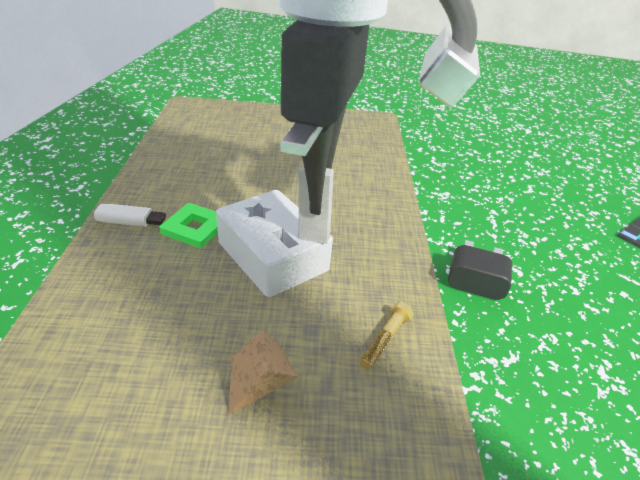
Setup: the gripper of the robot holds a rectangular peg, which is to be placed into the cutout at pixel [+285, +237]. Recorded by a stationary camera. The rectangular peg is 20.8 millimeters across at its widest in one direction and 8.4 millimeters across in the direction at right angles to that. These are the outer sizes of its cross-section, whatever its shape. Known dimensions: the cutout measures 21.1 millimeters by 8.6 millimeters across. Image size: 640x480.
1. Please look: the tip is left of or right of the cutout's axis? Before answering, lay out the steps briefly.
Tip at (314, 238), cutout at (285, 237)
Gap along the axis ≈ 0.5 mm
Pushed straight in, it lands at (314, 238)
Its miss has a component of 28.7 px right
Scale that way ≈ 1.43 px/mm
Offset = 28.7 / 1.43 = 20.1 mm
So: Right
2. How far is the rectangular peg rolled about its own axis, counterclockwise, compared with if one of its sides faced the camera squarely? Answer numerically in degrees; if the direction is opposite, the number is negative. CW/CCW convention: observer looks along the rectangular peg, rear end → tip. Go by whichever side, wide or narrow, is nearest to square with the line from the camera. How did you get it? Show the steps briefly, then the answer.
Across its tip, its midline runs from (300, 235) to (327, 240)
Square to the camera, that would run from (300, 237) to (328, 238)
So it's rolled about 15° clockwise
So: -15
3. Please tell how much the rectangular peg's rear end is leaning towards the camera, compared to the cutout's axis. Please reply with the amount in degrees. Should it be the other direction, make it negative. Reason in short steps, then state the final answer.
Tip at (314, 238)
10 mm back along its center line: (314, 226)
If it were straight, that would be at (315, 226)
The difference has a component of 0.0 px closer to the camera
At about 0.88 px/mm, that's 0.0 / 0.88 = 0.0 mm
Its rear end leans asin(0.0 / 10) = 0° that way
So: 0
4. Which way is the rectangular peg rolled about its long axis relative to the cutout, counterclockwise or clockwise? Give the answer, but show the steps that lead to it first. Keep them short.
Across its tip, its midline runs from (300, 235) to (327, 240)
Matched to the cutout, that would run from (306, 231) to (322, 245)
So it's rolled about 38° counterclockwise
So: Counterclockwise
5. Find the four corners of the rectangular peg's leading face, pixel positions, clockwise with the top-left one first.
(302, 232), (329, 237), (326, 243), (299, 238)
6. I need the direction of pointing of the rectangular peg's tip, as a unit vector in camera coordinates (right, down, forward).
[-0.03, 0.78, 0.62]
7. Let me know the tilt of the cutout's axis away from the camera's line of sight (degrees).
52°
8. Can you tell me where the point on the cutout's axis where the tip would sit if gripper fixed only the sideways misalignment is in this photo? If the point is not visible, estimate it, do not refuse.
(285, 237)
